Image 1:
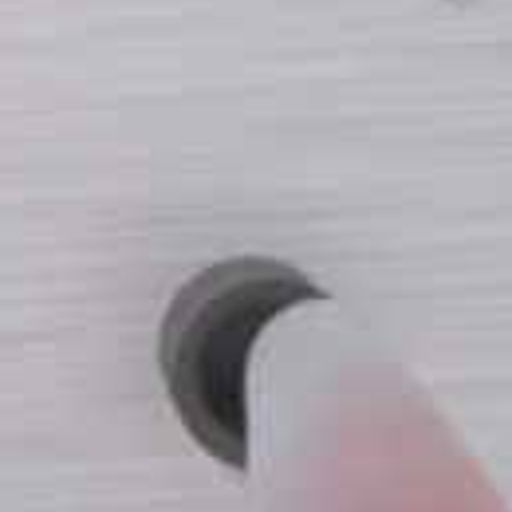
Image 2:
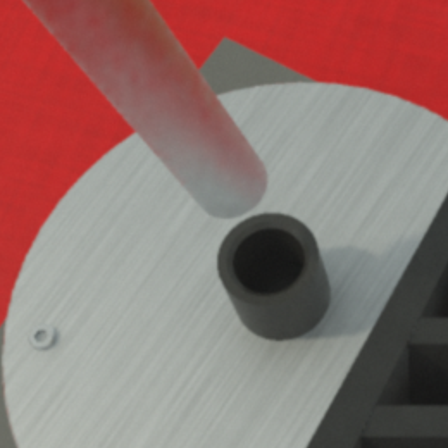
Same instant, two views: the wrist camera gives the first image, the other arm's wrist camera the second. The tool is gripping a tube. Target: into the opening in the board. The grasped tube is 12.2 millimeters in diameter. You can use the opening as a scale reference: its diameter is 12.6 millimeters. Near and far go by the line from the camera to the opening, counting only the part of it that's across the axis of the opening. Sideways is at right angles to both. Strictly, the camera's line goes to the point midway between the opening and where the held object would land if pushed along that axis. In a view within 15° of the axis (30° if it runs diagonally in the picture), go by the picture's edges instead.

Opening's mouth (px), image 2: (267, 258)
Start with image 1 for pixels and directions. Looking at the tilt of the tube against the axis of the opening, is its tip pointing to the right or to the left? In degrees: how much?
7.0 deg right
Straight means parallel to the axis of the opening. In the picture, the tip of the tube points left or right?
right
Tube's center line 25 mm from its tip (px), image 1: (333, 410)
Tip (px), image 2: (231, 183)
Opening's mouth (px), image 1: (270, 377)
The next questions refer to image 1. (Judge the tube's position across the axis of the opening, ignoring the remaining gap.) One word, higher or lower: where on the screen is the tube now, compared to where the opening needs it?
higher
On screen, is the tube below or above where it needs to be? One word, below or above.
above
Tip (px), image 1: (321, 374)
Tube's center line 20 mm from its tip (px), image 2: (186, 126)
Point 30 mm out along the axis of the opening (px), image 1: (319, 445)
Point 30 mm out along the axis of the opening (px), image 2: (234, 174)
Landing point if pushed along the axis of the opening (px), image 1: (286, 333)
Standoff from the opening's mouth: 21.0 mm
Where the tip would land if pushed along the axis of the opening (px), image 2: (254, 241)
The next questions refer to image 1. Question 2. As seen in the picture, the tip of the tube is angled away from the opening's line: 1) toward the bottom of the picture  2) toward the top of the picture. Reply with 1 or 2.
1
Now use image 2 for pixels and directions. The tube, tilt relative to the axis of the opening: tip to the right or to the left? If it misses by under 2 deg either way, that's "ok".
Right
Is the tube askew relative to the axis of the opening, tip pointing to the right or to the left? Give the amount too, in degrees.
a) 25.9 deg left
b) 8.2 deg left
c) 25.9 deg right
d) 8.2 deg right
d
